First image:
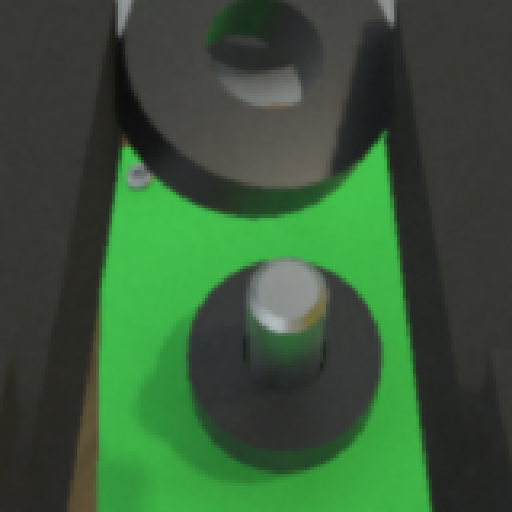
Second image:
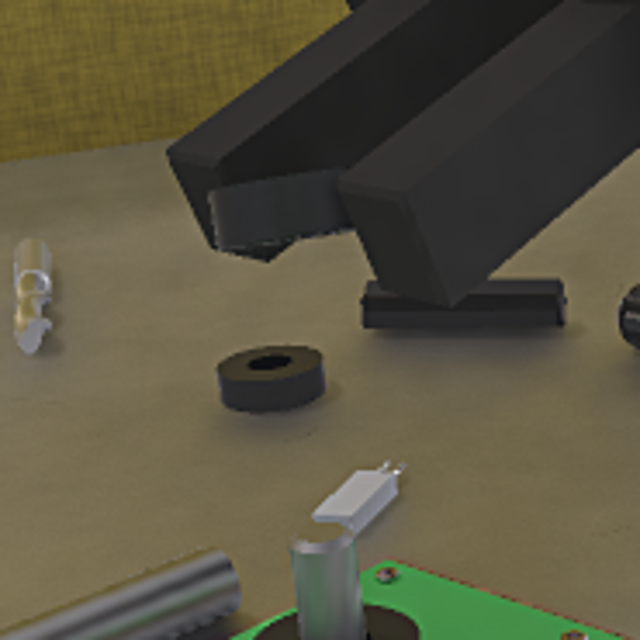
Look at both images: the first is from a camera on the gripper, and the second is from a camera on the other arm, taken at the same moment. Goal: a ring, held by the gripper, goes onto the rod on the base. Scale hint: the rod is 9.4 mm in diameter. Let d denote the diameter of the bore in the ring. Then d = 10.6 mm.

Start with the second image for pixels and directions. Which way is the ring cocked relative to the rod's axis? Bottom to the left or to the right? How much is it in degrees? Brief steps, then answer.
Bottom at (312, 236)
10 mm back along its center line: (300, 160)
If it were straight, that would be at (303, 161)
The difference has a component of 2.5 px to the left
At about 7.76 px/mm, that's 2.5 / 7.76 = 0.3 mm
Its top leans asin(0.3 / 10) = 2° that way, so its bottom points to the right
Answer: right, 2 degrees

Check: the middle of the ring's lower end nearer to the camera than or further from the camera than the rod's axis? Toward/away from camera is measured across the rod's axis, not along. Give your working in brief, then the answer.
The second image: bottom at (312, 236), rod at (320, 532)
The first image: bottom at (245, 87), rod at (288, 289)
Let g be the gap along the axis, d the offset away from the second image's camera, and s the offset to the right in the second image
s ≈ 3.6 mm
In the second image it looks 38.2 mm out along the axis: 0.92 g + 0.4 d = 38.2
In the first image it looks -5.0 mm across the axis (right is positive): 0.84 d - 0.54 s = -5.0
Solving: g = 43.1 mm, d = -3.6 mm
Answer: nearer

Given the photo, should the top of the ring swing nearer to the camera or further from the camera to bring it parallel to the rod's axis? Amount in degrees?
nearer, 16 degrees
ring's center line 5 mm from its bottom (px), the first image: (258, 64)
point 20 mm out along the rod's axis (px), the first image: (292, 205)
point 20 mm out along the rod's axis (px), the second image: (304, 397)
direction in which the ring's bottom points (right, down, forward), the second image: [0.15, 0.99, 0.08]
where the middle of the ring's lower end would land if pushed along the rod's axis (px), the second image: (347, 539)
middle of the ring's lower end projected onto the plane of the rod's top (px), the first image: (244, 296)
